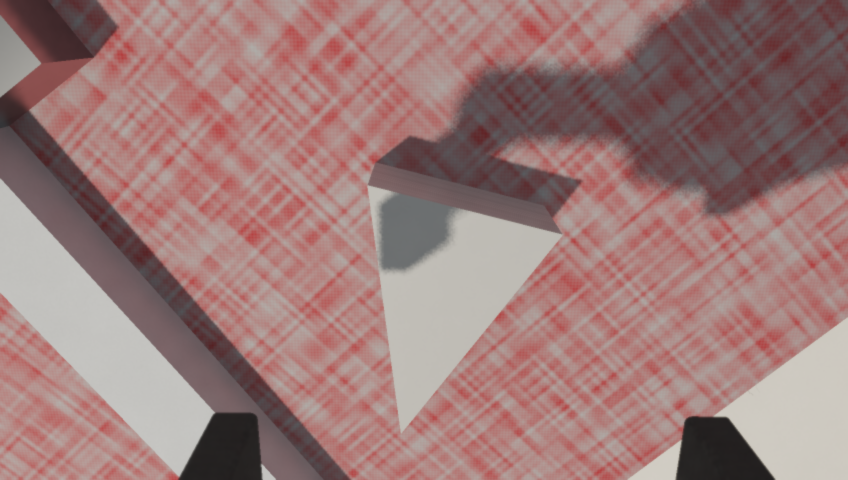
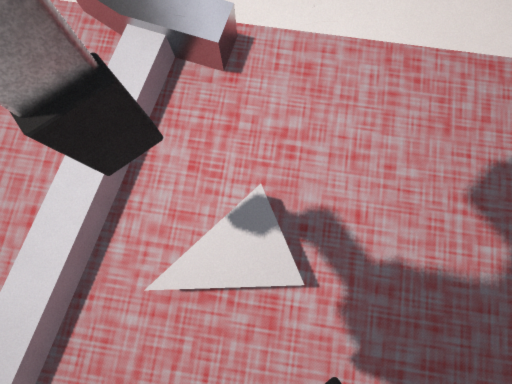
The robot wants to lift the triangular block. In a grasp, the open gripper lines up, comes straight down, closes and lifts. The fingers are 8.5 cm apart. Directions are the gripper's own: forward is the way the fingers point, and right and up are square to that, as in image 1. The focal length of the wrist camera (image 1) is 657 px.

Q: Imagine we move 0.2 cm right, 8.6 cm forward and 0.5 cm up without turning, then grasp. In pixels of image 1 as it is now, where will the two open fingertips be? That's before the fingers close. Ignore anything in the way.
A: [327, 277] and [588, 279]

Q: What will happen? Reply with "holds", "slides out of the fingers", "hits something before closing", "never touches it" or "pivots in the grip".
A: holds

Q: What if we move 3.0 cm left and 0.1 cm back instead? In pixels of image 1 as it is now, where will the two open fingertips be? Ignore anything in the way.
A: [110, 458] and [529, 462]
